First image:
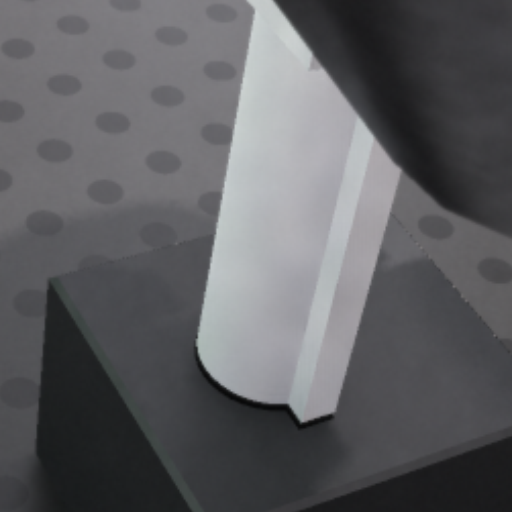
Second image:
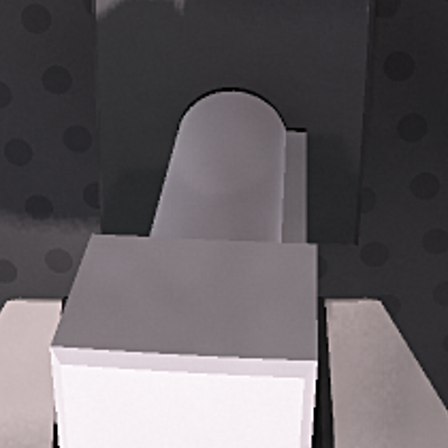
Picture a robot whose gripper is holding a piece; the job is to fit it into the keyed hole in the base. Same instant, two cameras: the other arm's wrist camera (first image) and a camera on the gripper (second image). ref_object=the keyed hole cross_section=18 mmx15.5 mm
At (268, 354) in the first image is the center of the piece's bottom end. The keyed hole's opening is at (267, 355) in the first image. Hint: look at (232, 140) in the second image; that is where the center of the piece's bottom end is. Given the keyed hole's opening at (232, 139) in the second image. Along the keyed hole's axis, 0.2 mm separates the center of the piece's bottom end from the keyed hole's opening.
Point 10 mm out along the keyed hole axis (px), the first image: (282, 286)
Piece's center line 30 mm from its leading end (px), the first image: (317, 131)
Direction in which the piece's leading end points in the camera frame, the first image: [-0.11, 0.71, 0.69]
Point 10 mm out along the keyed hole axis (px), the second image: (226, 170)
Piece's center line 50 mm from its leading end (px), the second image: (200, 348)
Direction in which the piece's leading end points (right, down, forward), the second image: [0.10, -0.38, 0.92]
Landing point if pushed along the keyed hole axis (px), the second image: (232, 139)
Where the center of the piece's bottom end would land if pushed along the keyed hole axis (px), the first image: (268, 355)

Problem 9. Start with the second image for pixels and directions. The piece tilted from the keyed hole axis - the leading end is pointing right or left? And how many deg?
0°

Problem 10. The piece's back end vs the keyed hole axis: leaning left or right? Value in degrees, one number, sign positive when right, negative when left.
0

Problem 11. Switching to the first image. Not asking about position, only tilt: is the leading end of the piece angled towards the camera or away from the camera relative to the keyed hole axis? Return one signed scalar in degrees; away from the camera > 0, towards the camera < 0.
0

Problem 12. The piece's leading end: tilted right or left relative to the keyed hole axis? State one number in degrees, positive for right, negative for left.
0
